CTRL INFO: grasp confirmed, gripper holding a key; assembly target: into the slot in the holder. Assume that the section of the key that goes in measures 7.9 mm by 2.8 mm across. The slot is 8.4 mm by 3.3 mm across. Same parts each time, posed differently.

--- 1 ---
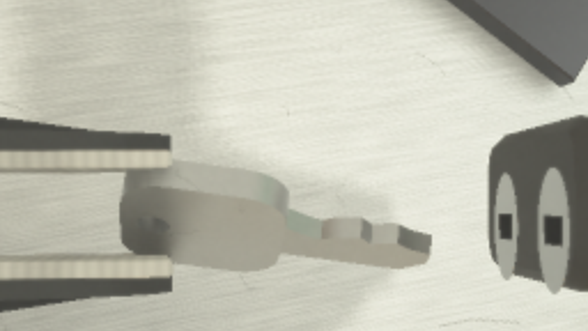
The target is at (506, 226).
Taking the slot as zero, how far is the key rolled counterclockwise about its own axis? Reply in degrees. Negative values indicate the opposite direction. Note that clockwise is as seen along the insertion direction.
29
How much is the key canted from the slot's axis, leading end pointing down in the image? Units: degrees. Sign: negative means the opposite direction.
8
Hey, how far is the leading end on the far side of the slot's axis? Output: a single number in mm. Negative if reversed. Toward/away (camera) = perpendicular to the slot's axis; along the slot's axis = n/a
-3.9
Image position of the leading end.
(429, 249)

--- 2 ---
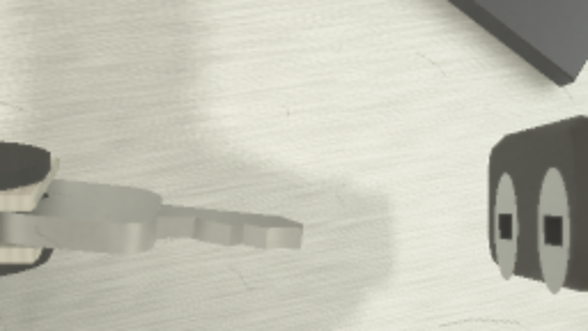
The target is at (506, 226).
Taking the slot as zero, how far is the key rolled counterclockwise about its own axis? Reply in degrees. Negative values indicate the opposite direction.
-14
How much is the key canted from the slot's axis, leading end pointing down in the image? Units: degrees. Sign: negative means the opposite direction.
6
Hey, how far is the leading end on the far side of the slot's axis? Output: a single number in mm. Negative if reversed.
3.1
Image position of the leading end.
(301, 236)

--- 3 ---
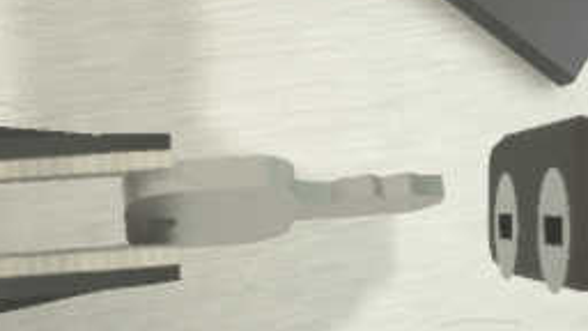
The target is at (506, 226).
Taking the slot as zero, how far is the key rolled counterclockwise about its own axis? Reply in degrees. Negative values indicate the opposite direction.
20
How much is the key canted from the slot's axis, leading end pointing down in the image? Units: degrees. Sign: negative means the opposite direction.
-4
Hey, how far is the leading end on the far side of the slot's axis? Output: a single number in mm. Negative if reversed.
-8.0
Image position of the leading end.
(441, 189)

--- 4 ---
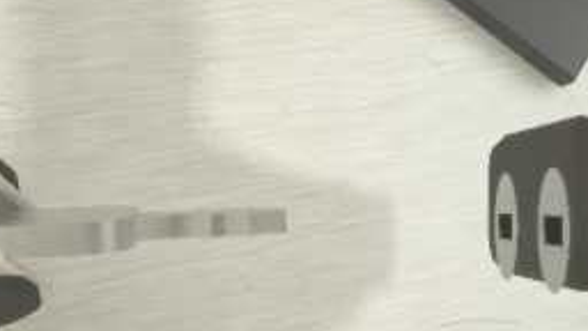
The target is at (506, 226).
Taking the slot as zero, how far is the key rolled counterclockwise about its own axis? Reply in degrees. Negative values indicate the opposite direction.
-6
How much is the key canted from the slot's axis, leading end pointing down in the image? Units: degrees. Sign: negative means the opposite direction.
-2
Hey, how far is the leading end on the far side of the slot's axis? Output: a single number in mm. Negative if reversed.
-2.1
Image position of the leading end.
(285, 219)

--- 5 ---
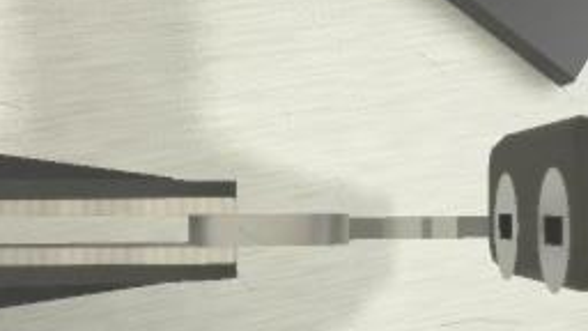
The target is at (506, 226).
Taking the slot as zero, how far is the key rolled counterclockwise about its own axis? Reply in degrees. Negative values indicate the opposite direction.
0
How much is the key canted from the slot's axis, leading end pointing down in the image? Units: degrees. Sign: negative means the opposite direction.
0
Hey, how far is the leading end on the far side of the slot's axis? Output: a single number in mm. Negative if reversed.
0.0
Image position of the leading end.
(487, 226)

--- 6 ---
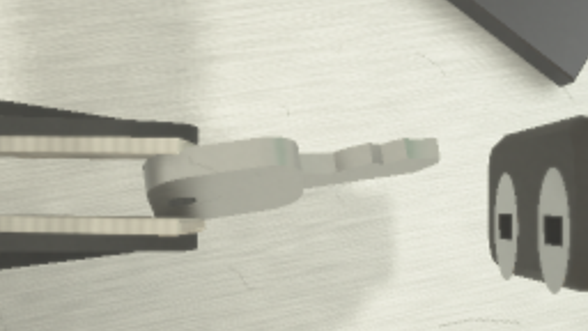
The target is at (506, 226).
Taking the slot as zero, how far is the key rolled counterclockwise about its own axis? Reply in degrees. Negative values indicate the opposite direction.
16
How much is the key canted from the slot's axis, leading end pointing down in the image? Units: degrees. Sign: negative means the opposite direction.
-8
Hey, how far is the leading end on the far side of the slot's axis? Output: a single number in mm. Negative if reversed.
4.8
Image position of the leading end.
(437, 150)

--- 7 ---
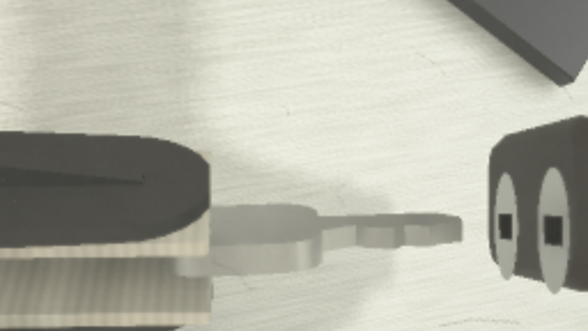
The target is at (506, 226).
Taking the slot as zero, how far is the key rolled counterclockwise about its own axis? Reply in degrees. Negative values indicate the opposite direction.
-14
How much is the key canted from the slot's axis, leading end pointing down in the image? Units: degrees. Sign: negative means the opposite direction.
-2
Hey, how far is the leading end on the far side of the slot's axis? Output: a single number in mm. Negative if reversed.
1.4
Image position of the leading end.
(460, 229)

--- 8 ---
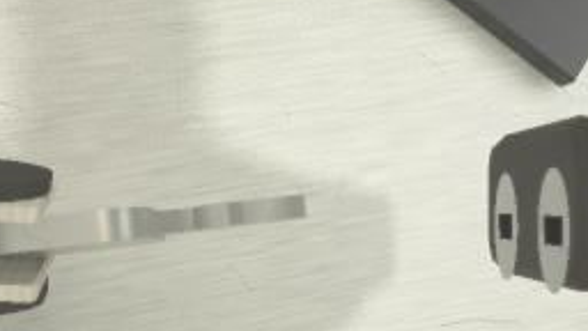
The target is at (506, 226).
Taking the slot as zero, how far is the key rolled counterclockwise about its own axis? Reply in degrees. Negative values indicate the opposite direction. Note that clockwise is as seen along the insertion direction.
4
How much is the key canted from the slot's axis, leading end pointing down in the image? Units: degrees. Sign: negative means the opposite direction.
-7
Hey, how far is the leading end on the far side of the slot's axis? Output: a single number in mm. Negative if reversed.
-4.3
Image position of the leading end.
(305, 205)
